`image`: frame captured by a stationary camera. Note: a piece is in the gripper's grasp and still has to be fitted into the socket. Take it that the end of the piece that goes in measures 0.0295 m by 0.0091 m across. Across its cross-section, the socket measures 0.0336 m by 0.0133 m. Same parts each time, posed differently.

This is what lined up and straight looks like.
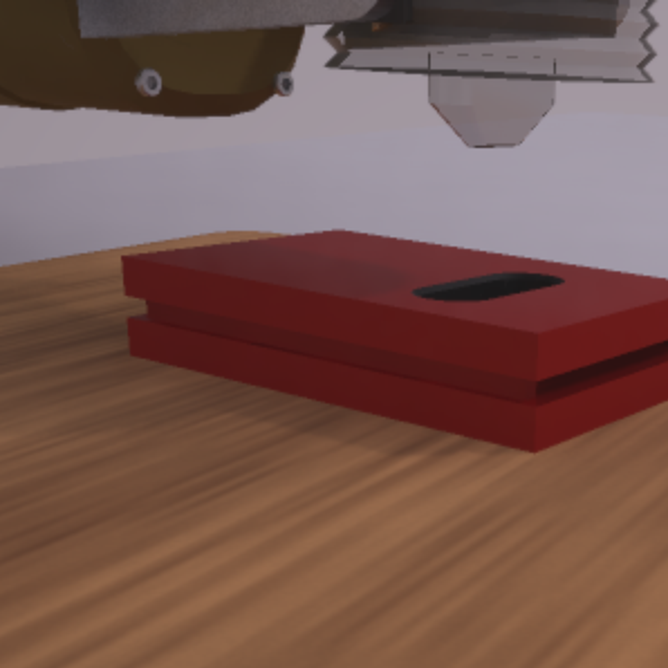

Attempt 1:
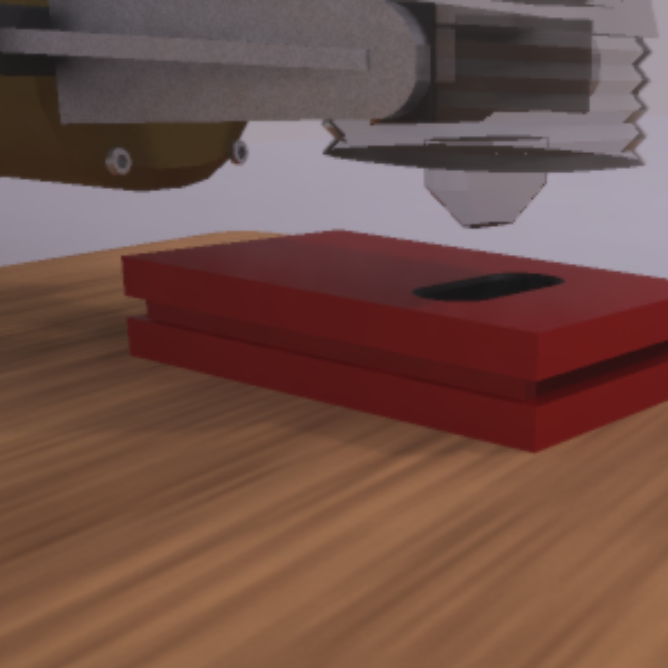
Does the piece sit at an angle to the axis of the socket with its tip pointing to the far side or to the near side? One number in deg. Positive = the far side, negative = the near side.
0.0
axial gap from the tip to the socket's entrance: 10.6 mm

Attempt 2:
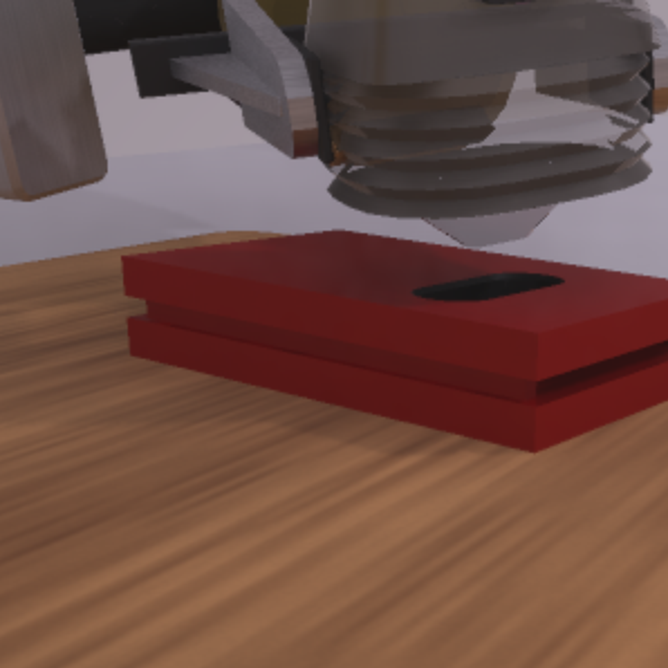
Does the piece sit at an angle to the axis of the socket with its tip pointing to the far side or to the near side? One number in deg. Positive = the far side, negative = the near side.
7.6
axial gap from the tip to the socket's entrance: 7.2 mm

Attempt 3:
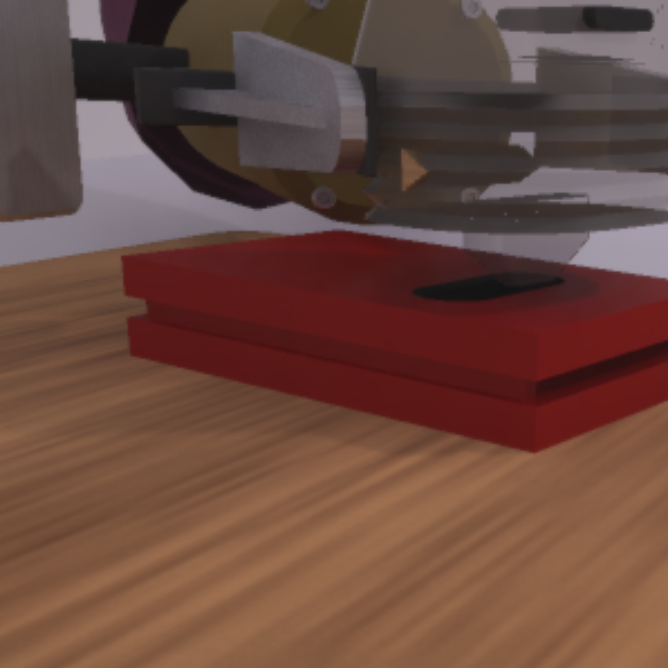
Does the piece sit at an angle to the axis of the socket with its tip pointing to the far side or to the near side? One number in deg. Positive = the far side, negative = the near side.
-1.4
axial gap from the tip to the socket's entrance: 0.9 mm

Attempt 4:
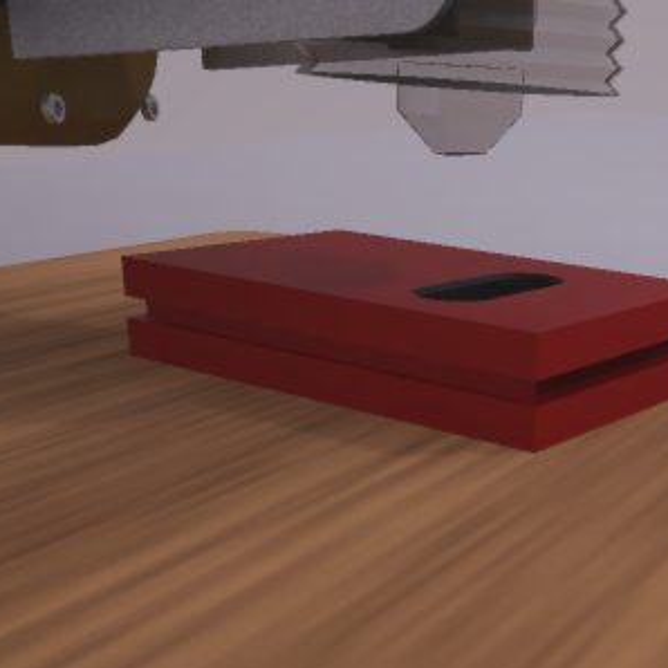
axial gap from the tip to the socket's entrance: 22.3 mm

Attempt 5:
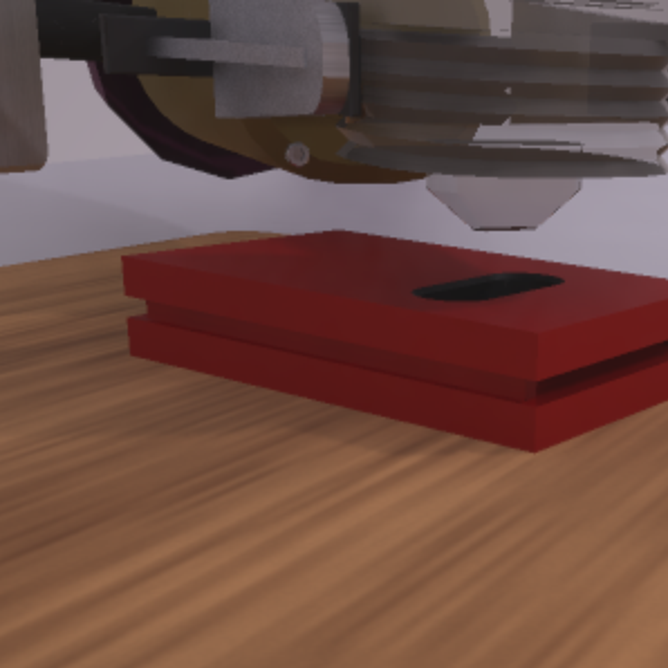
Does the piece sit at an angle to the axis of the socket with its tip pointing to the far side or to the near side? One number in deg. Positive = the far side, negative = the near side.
0.8
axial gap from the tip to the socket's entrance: 10.4 mm
